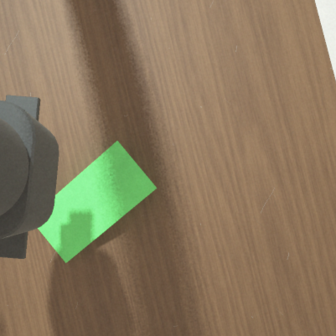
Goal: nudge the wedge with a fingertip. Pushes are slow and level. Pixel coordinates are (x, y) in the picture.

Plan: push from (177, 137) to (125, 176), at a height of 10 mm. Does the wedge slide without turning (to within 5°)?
Yes
